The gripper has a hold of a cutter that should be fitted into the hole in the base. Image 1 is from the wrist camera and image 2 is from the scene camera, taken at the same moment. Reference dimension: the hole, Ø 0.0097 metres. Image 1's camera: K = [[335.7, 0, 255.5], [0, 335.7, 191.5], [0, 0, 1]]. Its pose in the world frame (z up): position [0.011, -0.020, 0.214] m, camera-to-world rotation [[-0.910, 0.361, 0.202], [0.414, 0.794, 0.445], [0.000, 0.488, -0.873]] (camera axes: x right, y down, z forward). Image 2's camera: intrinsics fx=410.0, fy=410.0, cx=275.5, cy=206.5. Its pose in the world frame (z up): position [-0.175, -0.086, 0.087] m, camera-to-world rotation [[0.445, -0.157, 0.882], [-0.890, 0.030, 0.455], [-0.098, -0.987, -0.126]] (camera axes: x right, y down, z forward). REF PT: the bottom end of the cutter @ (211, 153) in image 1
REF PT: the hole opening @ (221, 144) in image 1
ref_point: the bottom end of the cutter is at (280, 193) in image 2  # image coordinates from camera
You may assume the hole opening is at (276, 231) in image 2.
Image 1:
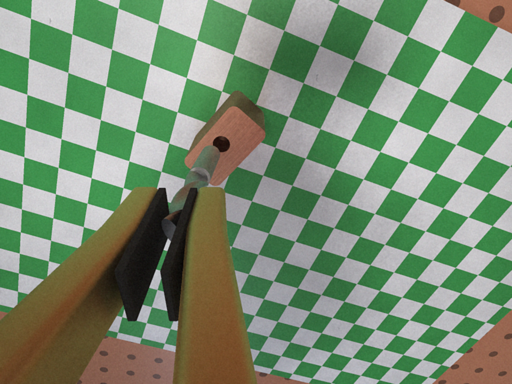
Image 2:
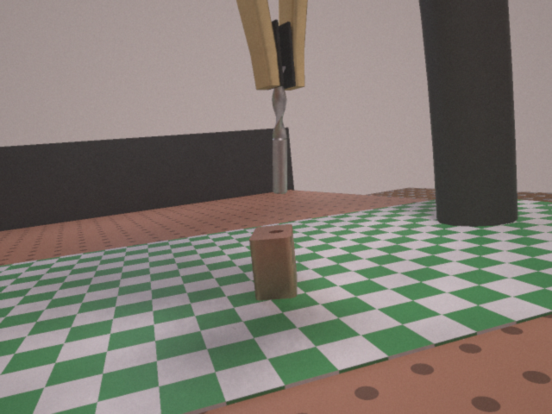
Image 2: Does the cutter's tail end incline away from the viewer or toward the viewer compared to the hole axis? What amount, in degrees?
4.2° toward
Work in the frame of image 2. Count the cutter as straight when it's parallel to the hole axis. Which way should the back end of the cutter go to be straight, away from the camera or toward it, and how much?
Away from the camera, 4.2 degrees.
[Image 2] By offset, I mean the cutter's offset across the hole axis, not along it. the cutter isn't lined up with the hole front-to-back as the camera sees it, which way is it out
forward, toward the camera
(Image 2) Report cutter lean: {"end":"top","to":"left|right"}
{"end":"top","to":"right"}
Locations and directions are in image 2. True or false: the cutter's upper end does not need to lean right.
true
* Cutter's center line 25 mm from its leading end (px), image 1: (202, 170)
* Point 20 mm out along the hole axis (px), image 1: (217, 158)
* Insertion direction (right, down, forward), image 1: [0.00, -0.49, 0.87]
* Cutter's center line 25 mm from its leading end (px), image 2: (279, 153)
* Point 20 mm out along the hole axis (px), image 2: (273, 201)
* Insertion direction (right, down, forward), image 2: [0.10, 0.99, 0.13]
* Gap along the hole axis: 24.9 mm
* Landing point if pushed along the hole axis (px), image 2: (284, 231)
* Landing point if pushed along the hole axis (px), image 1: (216, 136)
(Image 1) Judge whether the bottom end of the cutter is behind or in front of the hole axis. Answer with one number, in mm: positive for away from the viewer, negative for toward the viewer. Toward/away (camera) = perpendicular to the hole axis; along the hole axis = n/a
-3.7
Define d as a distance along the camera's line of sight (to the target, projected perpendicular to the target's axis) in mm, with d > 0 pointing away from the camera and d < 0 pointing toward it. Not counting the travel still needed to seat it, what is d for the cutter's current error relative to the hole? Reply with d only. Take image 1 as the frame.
-3.7
